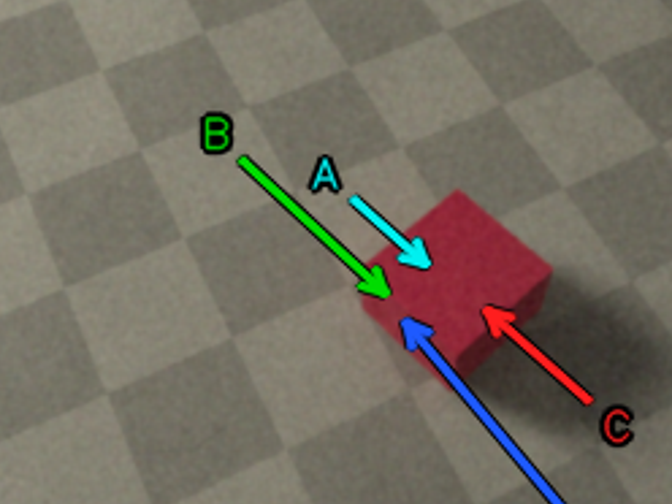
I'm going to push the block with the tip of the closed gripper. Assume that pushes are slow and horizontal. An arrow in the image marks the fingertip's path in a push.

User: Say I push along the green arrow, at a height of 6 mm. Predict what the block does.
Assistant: It slides, and turns counterclockwise by about 20° (seen from above).
